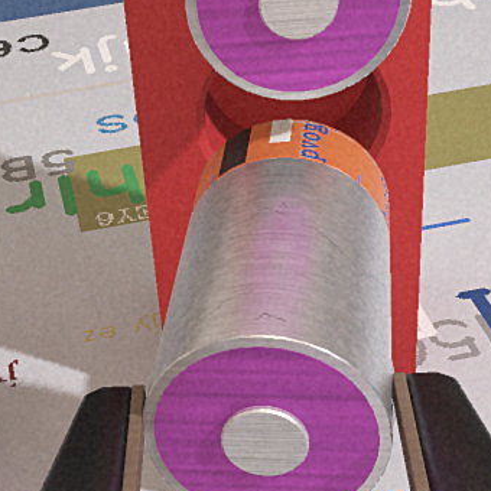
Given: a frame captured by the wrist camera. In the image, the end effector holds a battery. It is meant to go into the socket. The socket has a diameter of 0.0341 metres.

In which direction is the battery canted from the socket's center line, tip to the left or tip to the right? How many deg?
right, 6°
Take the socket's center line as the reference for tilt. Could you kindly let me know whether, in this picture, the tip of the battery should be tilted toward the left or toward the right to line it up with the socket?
The tip should be tilted toward the left.
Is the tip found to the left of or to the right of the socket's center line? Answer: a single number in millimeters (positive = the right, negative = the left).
-1.7
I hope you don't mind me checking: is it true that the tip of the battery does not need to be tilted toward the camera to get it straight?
No
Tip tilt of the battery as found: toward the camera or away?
As found, the tip is tilted 3° away from the camera.
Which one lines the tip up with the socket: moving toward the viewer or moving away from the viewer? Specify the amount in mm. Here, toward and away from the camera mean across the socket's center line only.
toward, 1.1 mm
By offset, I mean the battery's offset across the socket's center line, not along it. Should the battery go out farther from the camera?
No
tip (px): (291, 205)
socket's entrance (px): (292, 119)
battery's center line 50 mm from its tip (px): (271, 385)
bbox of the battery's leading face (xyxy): [197, 119, 388, 283]
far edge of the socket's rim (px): (299, 194)
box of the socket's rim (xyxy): [203, 36, 382, 195]
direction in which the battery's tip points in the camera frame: [0.15, -0.56, 0.81]
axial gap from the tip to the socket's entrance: 28.1 mm
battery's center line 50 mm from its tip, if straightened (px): (309, 398)
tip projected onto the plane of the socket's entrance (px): (284, 125)
